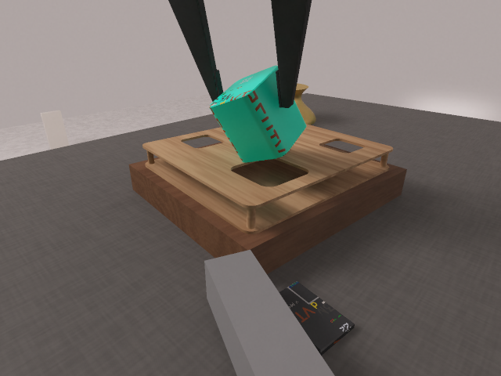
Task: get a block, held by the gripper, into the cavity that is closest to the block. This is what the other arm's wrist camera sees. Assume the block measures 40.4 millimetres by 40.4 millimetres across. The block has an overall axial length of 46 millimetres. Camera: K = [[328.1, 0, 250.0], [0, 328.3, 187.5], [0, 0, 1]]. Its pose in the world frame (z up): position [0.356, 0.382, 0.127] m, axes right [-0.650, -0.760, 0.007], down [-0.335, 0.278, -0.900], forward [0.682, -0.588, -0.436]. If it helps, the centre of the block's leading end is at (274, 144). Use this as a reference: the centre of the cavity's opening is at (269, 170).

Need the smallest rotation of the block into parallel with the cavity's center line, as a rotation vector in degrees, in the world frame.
[25, -15, 0]
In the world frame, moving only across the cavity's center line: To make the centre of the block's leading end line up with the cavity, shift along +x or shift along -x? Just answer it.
-x
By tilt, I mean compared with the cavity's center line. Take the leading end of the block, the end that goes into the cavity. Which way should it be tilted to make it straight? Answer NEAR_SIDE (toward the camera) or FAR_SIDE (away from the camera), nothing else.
NEAR_SIDE
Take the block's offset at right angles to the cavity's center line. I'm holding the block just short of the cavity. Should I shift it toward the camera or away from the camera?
I should shift it toward the camera.
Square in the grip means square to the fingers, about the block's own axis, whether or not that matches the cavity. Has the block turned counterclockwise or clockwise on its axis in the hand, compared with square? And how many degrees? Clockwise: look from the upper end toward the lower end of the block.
3 deg clockwise
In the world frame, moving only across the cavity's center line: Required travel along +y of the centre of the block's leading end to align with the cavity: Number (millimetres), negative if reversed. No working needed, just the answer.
15
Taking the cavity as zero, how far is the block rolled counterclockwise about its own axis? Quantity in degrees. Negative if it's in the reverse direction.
13
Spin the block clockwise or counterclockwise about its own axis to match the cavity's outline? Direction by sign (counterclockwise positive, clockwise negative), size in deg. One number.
-13
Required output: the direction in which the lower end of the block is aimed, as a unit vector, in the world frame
[-0.26, -0.41, -0.87]
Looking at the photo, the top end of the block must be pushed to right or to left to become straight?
right
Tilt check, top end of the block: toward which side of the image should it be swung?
Right
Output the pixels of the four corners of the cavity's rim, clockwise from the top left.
(226, 168), (270, 154), (313, 171), (268, 189)
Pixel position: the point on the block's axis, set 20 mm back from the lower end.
(261, 119)
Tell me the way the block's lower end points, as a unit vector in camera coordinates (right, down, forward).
[0.48, 0.76, 0.45]
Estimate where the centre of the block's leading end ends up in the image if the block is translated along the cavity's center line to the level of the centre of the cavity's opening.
(273, 160)
